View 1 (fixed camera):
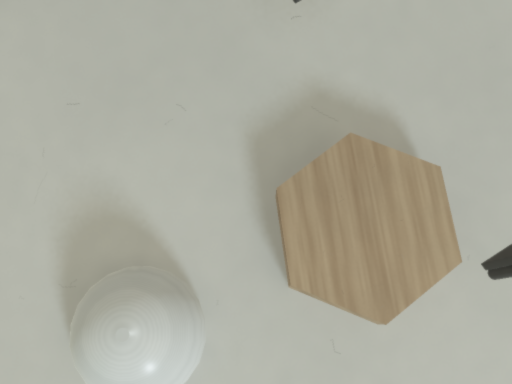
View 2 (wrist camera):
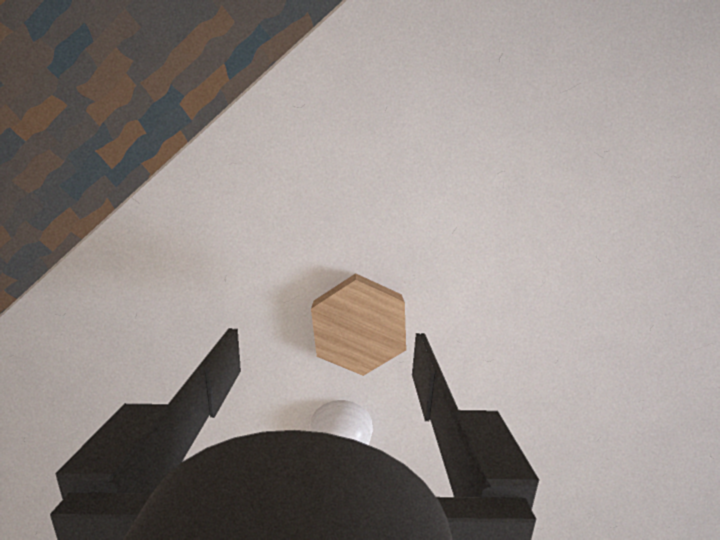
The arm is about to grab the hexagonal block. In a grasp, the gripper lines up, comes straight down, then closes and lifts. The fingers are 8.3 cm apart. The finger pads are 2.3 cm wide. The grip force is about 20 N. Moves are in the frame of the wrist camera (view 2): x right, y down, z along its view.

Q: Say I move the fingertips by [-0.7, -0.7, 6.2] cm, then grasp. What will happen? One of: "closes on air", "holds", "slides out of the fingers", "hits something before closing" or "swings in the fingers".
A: hits something before closing
